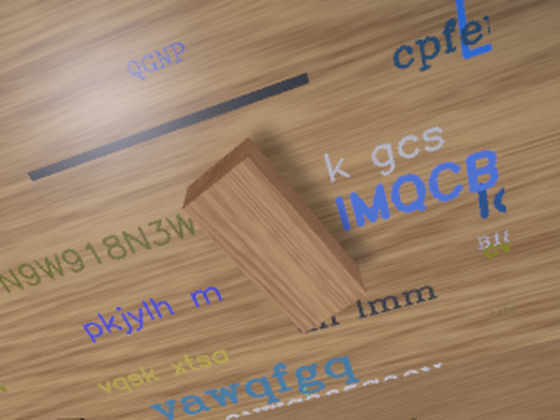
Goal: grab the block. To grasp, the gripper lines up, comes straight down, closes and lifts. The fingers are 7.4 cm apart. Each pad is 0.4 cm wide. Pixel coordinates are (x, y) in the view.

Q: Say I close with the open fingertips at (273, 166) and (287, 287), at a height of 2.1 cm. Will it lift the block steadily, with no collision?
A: No.
